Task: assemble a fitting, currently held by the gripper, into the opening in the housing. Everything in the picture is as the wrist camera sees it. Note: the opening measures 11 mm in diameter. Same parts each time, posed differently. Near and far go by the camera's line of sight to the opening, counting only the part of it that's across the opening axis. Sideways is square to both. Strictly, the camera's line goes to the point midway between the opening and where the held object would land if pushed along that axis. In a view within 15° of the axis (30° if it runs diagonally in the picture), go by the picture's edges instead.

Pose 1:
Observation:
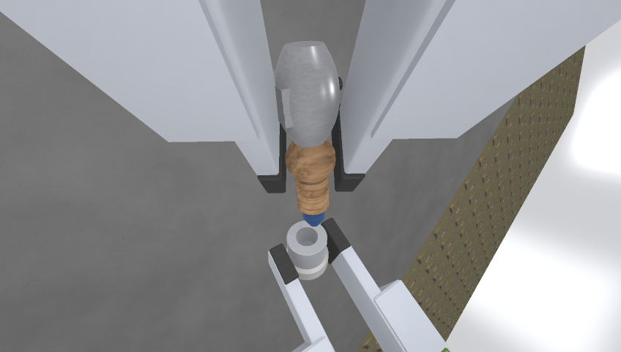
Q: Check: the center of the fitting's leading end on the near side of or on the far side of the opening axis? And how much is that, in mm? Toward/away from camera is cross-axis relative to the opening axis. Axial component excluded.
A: far side, 0.5 mm
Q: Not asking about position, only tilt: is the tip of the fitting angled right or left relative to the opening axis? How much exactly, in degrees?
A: right, 3°
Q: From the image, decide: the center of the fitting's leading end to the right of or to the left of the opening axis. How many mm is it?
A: right, 3.5 mm
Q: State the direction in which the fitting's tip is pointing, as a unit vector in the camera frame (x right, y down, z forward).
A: [0.05, 0.79, 0.61]

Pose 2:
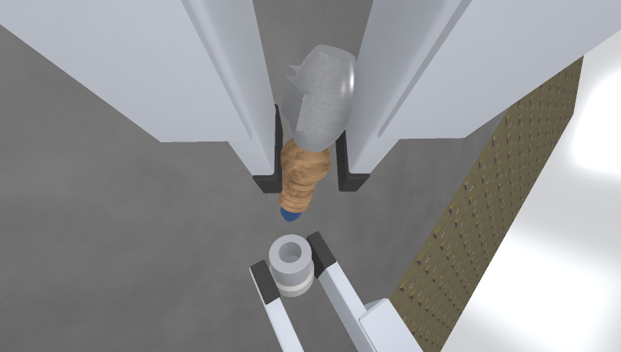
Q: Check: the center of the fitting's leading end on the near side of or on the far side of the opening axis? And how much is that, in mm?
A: far side, 10.7 mm
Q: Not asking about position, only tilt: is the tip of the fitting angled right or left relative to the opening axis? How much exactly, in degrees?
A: left, 13°
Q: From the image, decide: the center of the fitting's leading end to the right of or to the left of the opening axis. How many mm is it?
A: right, 1.0 mm
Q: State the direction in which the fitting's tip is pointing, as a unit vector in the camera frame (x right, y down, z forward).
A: [-0.23, 0.72, 0.66]

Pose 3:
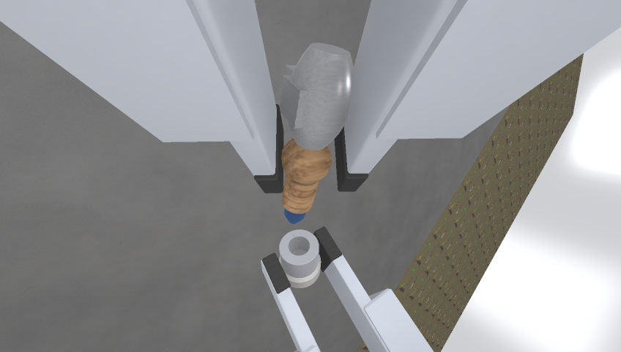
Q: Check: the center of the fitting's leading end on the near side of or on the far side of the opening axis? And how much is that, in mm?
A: far side, 3.9 mm
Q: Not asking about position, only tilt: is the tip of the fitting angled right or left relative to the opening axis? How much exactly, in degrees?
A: left, 10°
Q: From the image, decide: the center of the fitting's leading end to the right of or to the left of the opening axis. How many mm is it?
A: left, 2.0 mm
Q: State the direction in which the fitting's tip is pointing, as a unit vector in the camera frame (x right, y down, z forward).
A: [-0.19, 0.75, 0.64]

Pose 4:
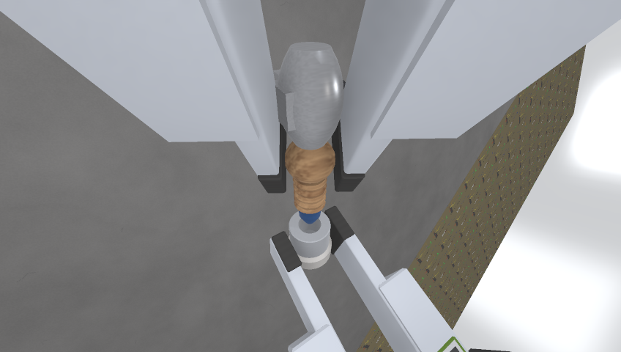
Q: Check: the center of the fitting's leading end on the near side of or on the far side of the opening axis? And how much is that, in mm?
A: 0.0 mm
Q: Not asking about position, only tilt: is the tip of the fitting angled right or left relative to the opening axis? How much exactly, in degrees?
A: 0°
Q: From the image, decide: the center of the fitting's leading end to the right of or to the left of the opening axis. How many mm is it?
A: 0.0 mm
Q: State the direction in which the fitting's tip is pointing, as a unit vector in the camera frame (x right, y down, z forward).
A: [-0.01, 0.75, 0.66]

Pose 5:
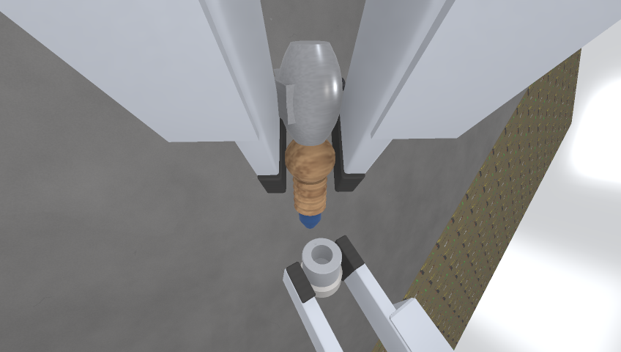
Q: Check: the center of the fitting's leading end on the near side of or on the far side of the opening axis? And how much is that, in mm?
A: far side, 2.6 mm
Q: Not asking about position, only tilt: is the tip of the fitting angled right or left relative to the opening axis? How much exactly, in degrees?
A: 0°
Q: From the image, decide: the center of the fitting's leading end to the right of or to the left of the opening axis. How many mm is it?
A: left, 6.2 mm
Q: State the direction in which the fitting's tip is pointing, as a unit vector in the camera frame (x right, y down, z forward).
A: [0.00, 0.81, 0.58]

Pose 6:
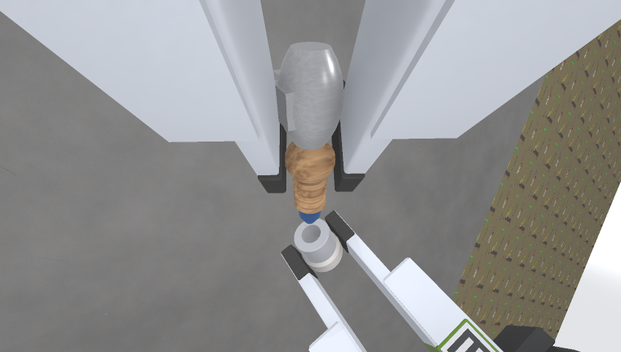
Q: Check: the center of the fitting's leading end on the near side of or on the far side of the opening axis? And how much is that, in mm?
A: near side, 5.1 mm
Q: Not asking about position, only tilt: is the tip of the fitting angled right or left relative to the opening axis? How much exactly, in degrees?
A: left, 19°
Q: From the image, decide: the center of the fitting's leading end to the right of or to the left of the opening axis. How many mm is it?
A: right, 3.2 mm
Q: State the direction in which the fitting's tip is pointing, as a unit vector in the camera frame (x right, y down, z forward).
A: [-0.01, 0.75, 0.66]

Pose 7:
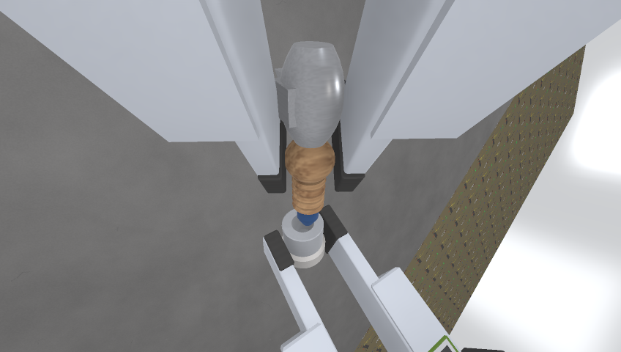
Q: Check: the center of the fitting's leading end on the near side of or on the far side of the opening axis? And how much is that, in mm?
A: near side, 1.6 mm
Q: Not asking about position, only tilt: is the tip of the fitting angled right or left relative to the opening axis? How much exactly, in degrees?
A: left, 1°
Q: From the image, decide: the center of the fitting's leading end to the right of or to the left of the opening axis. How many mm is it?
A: right, 2.3 mm
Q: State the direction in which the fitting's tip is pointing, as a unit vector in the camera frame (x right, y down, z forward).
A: [-0.03, 0.78, 0.63]

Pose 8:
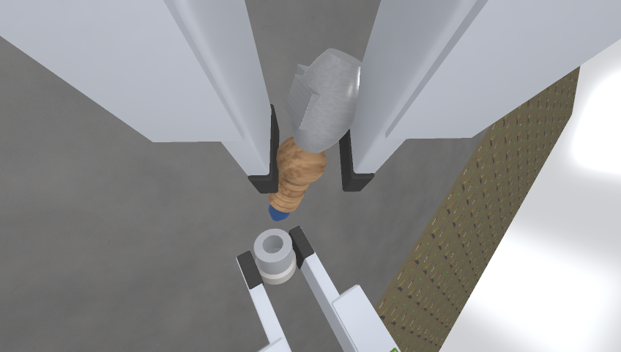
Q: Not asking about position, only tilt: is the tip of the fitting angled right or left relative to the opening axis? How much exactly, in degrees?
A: left, 20°
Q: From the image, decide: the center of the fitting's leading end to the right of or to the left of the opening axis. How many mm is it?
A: right, 3.8 mm
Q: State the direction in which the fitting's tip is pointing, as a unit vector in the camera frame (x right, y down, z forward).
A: [-0.35, 0.70, 0.62]
